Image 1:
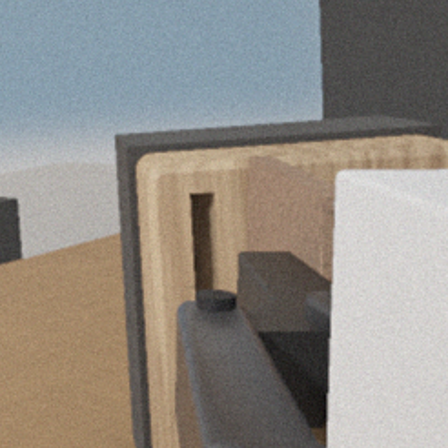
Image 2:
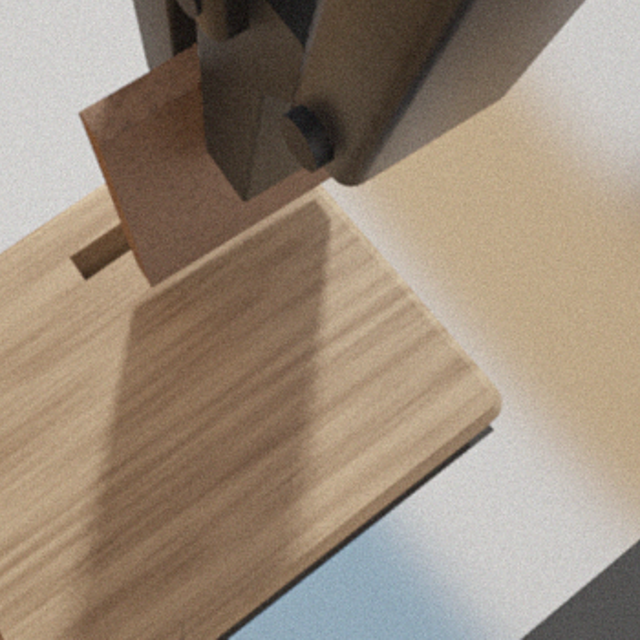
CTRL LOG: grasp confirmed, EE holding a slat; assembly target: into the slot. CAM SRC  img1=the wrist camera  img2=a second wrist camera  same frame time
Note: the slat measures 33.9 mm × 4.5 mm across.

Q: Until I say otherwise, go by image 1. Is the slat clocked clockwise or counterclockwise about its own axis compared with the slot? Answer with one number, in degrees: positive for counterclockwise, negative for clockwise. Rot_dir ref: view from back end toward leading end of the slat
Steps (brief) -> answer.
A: Across its leading end, its midline runs from (256, 324) to (260, 156)
Matched to the slot, that would run from (261, 324) to (254, 156)
So it's rolled about 4° clockwise
Final answer: -4
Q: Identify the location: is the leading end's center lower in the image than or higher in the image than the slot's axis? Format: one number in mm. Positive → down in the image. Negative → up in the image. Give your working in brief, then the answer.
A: Leading end at (258, 241), slot at (206, 276)
Gap along the axis ≈ 4.1 mm
Pushed straight in, it lands at (253, 237)
Its miss has a component of 38.9 px up in the image
Scale that way ≈ 4.85 px/mm
Offset = 38.9 / 4.85 = 8.0 mm
Final answer: -8.0
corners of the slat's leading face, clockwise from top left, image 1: (248, 156), (271, 156), (267, 325), (244, 324)
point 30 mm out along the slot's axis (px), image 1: (238, 317)
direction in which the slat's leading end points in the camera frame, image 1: [0.04, -0.13, 0.99]
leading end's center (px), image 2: (237, 219)
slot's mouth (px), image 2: (165, 209)
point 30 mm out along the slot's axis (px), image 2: (146, 124)
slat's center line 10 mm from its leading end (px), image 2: (236, 194)
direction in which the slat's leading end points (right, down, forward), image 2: [0.10, 0.38, 0.92]
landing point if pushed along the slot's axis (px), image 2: (237, 229)
